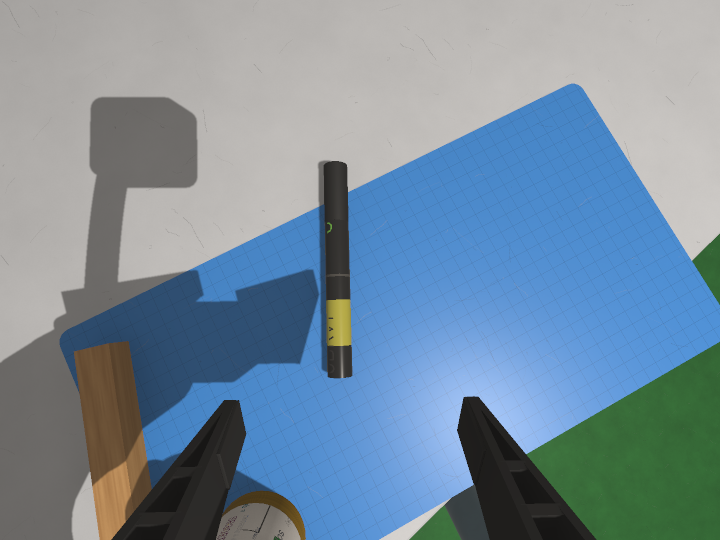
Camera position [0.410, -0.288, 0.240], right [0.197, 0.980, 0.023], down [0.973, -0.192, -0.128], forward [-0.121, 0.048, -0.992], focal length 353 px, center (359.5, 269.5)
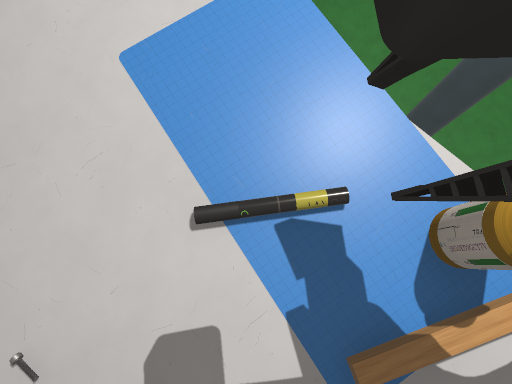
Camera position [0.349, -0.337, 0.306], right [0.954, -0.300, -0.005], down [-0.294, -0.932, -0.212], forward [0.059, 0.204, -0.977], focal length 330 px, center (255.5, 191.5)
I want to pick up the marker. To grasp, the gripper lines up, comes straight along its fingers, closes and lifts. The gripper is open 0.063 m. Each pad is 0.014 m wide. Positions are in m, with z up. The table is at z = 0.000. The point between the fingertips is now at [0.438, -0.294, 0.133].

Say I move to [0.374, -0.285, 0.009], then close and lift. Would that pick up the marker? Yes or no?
Yes
